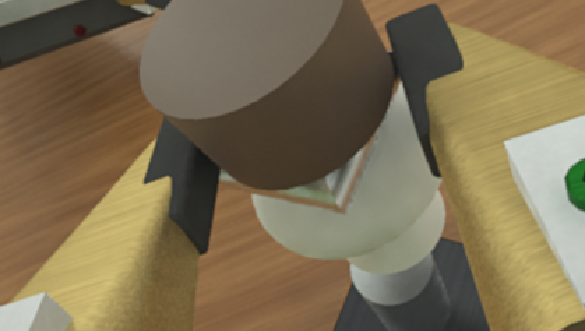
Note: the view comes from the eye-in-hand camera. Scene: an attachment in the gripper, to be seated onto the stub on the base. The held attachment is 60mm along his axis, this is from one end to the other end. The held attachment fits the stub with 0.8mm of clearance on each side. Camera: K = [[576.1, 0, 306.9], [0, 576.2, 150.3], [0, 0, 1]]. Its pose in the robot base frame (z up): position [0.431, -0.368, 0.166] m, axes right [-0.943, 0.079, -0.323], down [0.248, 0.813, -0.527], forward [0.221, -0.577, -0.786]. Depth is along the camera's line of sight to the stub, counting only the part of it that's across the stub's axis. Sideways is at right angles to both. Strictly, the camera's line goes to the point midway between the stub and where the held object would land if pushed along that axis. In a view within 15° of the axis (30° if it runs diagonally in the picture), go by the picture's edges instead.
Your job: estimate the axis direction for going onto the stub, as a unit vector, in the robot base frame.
[0.00, 0.00, -1.00]
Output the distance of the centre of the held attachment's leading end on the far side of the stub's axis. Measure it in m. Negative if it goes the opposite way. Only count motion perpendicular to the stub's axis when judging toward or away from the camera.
0.0002
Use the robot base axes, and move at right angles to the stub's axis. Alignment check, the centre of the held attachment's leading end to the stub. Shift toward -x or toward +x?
+x
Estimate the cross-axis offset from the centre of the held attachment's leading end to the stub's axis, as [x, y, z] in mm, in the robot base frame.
[3.9, 1.4, 0.0]
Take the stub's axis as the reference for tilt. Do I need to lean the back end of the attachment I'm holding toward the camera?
Yes.
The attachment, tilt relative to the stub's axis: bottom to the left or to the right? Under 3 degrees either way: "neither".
right
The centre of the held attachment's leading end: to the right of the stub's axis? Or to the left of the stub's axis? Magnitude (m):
right, 0.0041 m
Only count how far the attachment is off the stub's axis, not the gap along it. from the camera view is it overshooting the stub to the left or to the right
to the right
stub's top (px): [390, 264]
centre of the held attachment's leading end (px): [388, 219]
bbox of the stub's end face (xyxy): [350, 226, 432, 305]
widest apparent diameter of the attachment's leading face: 114 px
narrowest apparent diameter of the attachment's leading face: 99 px
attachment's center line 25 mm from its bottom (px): [341, 158]
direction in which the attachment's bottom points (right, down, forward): [0.43, 0.51, 0.74]
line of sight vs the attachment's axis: 32 degrees
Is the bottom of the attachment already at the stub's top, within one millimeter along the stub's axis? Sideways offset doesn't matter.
no
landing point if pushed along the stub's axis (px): [406, 255]
